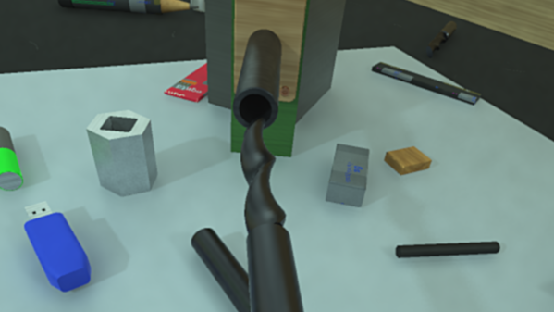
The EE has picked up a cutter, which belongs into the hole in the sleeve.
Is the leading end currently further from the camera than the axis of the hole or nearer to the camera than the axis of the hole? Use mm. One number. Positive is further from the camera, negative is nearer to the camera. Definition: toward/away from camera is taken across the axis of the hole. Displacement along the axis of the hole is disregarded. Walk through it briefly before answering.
Leading end at (254, 128), hole at (255, 109)
Gap along the axis ≈ 3.5 mm
Pushed straight in, it lands at (255, 124)
Its miss has a component of 14.2 px further from the camera
Scale that way ≈ 2.65 px/mm
Offset = 14.2 / 2.65 = 5.4 mm
Final answer: +5.4
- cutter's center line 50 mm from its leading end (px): (266, 221)
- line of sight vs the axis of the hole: 26°
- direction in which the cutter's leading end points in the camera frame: [-0.12, -0.68, 0.73]
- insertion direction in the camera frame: [0.01, -0.68, 0.73]
